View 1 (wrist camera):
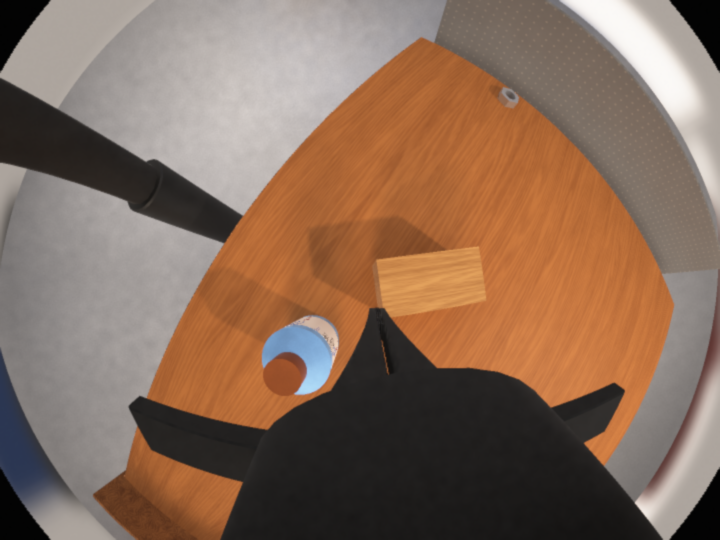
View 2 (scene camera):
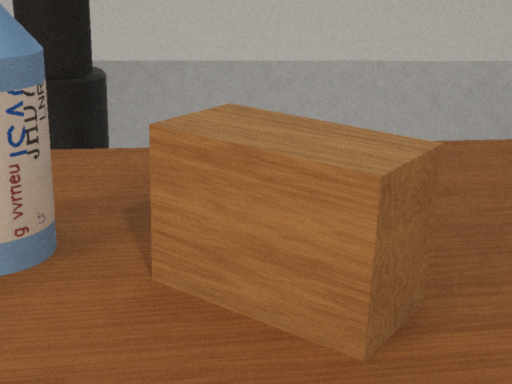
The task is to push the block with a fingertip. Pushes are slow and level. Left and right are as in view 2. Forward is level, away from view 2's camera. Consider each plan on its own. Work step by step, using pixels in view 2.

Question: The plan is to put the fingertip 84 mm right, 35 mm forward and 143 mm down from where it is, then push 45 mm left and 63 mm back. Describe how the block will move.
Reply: Center of mass: (288, 215)
Path: (333, 208) to (240, 259)
Looking along the push, its line passes 15 mm right of the center of mass.
Pushing on the right turns it counterclockwise.
Answer: It slides, and turns counterclockwise by about 40° (seen from above).

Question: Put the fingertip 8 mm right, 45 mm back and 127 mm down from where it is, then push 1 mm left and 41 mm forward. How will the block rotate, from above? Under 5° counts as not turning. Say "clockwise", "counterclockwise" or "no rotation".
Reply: Center of mass: (288, 215)
Path: (160, 236) to (170, 200)
Looking along the push, its line passes 50 mm left of the center of mass.
Pushing on the left turns it clockwise.
Answer: clockwise

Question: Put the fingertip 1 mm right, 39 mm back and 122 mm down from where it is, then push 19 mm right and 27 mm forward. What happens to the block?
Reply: Center of mass: (288, 215)
Path: (143, 217) to (198, 195)
Looking along the push, its line passes 39 mm left of the center of mass.
Pushing on the left turns it clockwise.
Answer: It slides, and turns clockwise by about 15° (seen from above).

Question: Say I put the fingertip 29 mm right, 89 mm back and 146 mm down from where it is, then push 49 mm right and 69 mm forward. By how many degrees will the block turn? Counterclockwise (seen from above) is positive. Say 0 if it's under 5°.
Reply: Center of mass: (288, 215)
Path: (207, 345) to (334, 260)
Looking along the push, its line passes 13 mm right of the center of mass.
Pushing on the right turns it counterclockwise.
Answer: 38
